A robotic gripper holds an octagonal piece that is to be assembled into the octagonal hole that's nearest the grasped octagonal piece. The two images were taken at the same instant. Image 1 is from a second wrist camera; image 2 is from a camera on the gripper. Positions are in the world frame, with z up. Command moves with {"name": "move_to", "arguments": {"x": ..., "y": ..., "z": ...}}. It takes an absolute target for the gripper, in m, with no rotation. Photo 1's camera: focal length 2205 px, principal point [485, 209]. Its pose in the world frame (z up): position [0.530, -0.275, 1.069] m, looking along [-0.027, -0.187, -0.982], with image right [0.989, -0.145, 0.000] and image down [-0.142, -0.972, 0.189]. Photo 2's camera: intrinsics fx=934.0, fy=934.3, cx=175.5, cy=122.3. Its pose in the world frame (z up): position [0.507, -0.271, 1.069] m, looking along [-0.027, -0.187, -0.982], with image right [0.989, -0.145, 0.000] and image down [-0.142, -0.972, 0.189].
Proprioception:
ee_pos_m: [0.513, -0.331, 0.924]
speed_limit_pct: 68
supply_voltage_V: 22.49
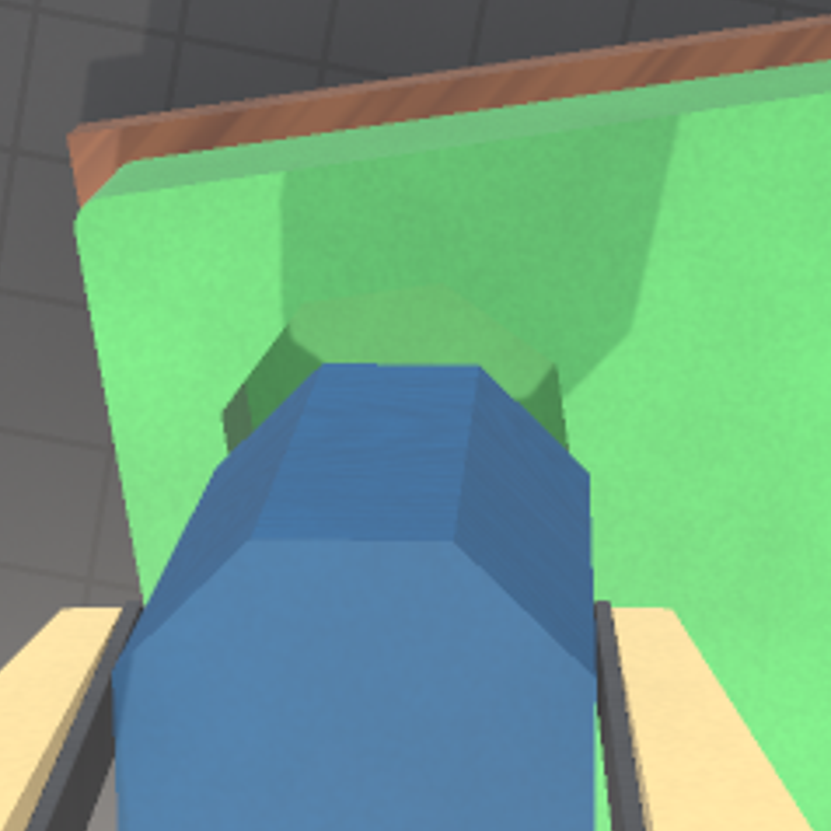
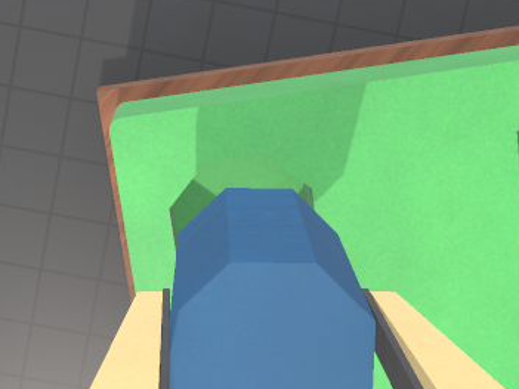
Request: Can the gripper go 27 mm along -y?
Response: {"name": "move_to", "arguments": {"x": 0.513, "y": -0.358, "z": 0.924}}
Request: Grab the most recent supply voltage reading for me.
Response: 22.49 V
